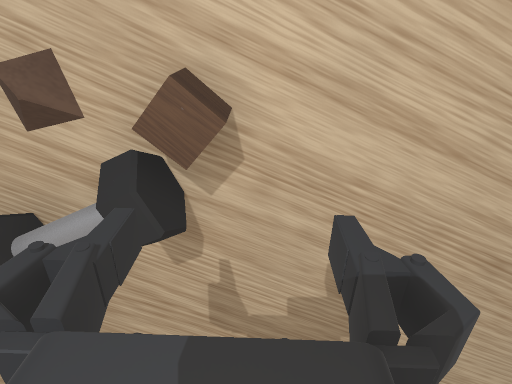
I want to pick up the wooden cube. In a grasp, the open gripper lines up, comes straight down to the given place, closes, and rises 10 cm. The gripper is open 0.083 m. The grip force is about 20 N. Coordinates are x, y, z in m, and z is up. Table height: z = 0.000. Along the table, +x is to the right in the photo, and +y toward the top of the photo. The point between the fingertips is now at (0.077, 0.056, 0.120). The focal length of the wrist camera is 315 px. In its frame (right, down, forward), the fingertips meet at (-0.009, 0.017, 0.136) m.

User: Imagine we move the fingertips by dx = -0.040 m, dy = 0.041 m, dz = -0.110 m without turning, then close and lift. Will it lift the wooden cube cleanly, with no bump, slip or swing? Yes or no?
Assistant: No
